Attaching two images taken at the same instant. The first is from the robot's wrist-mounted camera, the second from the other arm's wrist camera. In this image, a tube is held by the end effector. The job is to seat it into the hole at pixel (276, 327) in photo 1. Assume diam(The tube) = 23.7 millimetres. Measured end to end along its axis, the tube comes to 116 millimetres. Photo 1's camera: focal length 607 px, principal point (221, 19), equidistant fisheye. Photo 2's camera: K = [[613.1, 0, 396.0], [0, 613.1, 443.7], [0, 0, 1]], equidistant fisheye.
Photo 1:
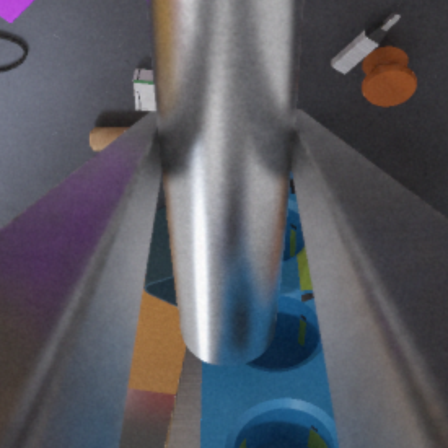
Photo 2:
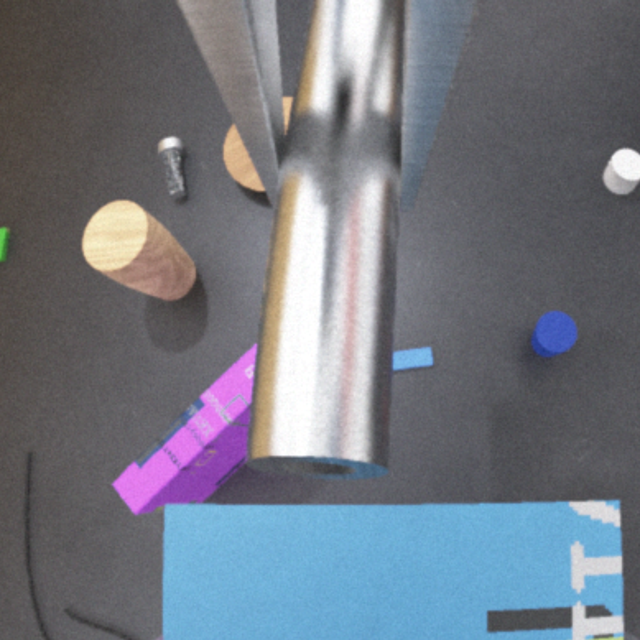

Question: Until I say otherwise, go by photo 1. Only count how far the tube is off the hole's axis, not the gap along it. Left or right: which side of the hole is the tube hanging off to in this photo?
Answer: left

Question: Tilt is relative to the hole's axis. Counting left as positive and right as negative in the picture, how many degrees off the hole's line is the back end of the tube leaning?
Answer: -3°

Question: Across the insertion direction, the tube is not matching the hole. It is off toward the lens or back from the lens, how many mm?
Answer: Toward the lens, 5.2 mm.

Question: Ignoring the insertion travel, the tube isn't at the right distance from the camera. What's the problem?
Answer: It's too close to the camera.

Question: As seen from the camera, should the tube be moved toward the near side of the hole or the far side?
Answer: far
